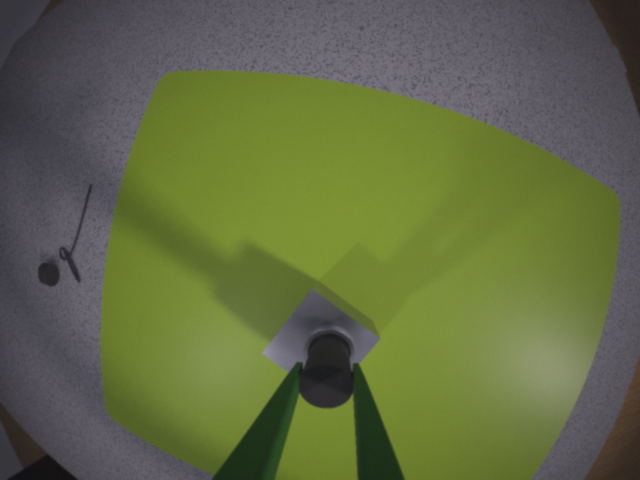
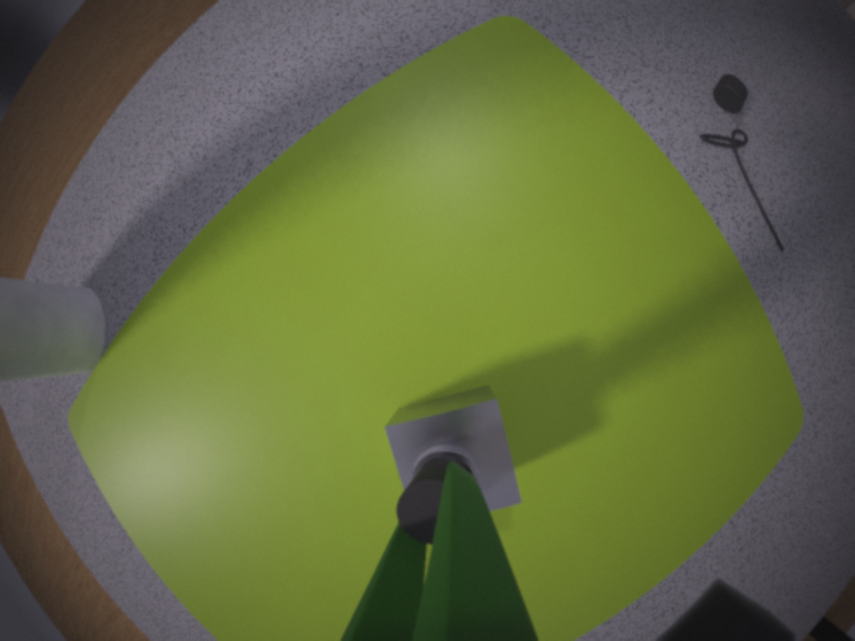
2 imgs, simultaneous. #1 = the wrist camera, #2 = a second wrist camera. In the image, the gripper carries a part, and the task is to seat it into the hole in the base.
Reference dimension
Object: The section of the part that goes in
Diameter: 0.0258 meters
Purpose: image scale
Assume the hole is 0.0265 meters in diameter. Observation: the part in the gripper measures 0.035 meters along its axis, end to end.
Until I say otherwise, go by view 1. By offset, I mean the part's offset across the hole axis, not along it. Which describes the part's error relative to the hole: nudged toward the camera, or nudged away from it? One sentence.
It's nudged away from the camera.

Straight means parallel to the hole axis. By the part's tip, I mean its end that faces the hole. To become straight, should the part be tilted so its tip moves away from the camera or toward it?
It should be tilted so its tip moves away from the camera.
